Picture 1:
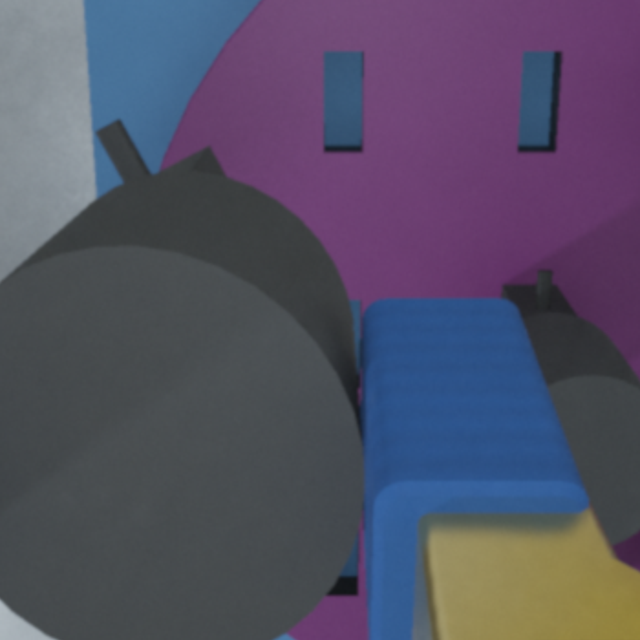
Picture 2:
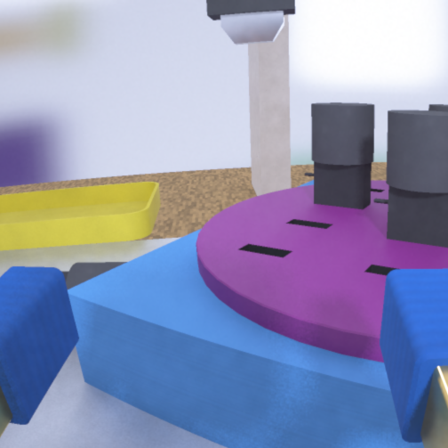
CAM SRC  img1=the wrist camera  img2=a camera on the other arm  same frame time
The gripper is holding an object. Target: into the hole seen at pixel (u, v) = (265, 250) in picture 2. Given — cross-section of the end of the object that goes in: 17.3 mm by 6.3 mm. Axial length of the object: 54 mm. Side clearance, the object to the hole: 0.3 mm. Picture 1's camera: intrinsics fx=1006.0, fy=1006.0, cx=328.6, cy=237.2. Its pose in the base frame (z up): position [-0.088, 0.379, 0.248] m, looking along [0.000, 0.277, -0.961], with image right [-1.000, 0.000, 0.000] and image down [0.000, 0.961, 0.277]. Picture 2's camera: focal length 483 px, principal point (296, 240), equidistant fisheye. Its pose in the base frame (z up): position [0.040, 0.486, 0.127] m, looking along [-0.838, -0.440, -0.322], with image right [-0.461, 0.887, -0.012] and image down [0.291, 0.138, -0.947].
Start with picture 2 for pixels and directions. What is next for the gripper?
Tilt the object's rear end 2 degrees right, pivoting on its tip. Twist it 27 degrees clockwise, as seen from its rear end. Move the object 2 mm right and 15 mm away from the camera. Then push it straight in.
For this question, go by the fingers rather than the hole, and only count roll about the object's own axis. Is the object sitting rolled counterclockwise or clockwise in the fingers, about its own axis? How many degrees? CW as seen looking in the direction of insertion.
Counterclockwise, 27 degrees
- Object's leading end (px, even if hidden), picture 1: (230, 249)
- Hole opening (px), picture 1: (343, 102)
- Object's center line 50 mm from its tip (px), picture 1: (157, 439)
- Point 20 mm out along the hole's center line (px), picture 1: (345, 121)
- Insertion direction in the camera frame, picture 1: [0.00, -0.28, 0.96]
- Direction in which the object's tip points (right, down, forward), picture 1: [0.00, -0.24, 0.97]
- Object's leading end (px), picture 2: (254, 42)
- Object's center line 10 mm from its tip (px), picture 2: (252, 8)
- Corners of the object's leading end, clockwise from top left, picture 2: (234, 43), (272, 40), (273, 42), (236, 44)
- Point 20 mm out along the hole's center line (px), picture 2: (263, 192)
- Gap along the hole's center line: 67 mm
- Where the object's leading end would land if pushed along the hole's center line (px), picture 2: (260, 267)
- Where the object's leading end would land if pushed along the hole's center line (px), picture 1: (266, 139)
